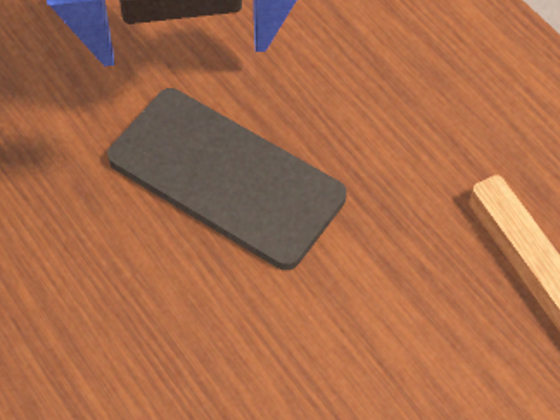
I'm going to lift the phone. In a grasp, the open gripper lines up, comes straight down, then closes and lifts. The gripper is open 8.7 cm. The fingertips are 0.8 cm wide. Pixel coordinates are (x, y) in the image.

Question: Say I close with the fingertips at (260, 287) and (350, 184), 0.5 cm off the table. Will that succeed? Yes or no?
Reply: Yes
